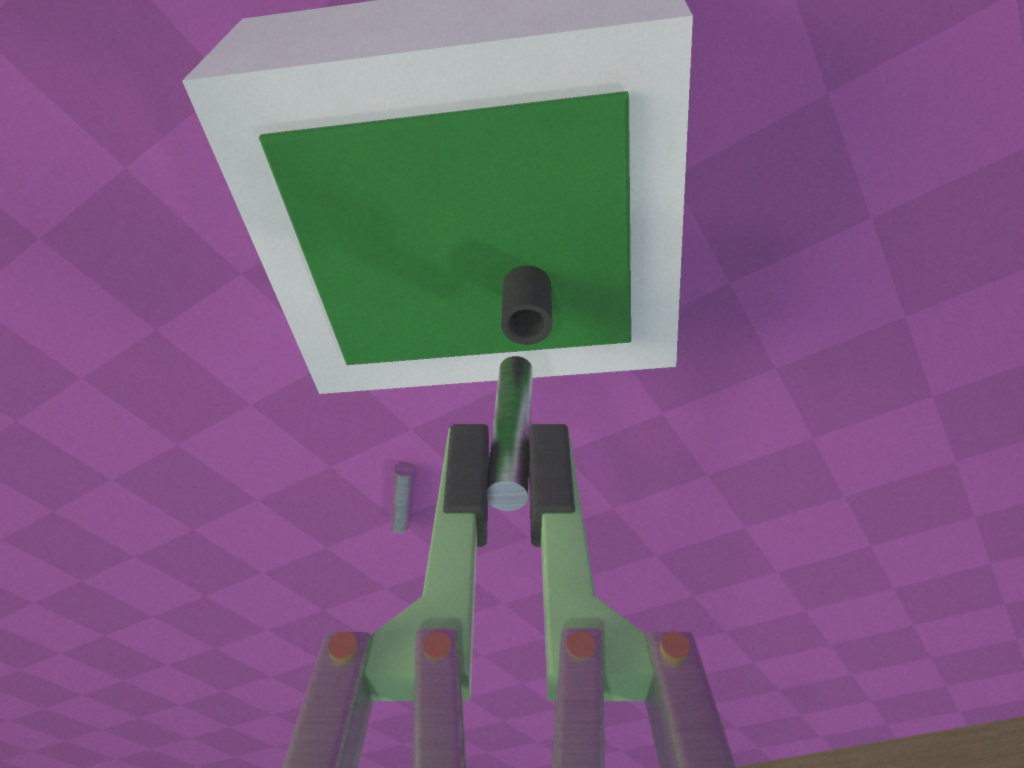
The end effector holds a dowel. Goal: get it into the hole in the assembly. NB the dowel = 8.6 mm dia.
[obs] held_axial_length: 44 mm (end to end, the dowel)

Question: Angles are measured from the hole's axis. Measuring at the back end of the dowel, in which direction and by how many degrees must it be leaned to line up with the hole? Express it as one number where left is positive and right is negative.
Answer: -2°
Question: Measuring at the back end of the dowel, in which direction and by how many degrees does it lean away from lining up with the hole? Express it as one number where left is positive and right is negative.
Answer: +2°
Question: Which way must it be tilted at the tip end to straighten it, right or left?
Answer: left
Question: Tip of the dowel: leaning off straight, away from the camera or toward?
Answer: Away
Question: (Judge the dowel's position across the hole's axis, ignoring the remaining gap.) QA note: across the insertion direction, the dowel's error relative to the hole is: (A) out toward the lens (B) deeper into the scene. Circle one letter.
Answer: B
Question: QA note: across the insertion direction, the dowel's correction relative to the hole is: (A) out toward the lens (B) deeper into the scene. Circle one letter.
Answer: A
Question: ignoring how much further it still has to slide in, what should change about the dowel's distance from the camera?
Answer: make it closer
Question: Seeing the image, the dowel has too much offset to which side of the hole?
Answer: The left
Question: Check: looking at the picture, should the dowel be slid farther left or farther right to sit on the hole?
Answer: Farther right
